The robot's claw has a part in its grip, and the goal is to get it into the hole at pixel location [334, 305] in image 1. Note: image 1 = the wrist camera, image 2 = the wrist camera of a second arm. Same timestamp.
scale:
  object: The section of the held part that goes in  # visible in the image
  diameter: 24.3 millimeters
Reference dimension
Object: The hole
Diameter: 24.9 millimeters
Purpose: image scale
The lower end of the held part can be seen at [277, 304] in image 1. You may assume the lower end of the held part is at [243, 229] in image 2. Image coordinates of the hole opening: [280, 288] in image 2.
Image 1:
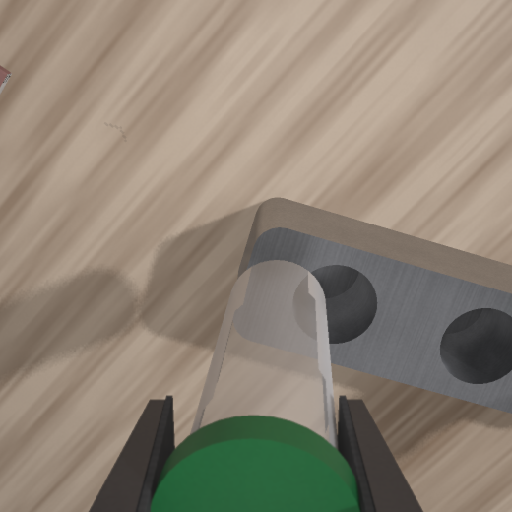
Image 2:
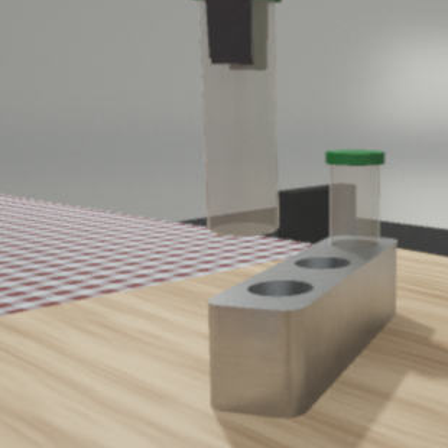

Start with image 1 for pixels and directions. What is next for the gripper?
Swing the part's back end 3° to the right, pivoting on its tip. Shift the part 15.3 mm to the right and 13.2 mm away from the viewer. Then push it straight in.

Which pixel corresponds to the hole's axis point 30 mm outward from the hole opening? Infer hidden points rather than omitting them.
[346, 350]

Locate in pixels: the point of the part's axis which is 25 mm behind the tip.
[273, 347]

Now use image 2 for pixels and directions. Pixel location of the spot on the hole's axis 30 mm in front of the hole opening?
[279, 209]

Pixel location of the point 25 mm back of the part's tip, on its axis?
[241, 157]

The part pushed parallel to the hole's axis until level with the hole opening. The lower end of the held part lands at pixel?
[245, 300]

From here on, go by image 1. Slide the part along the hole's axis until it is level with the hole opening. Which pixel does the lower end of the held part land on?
[276, 271]
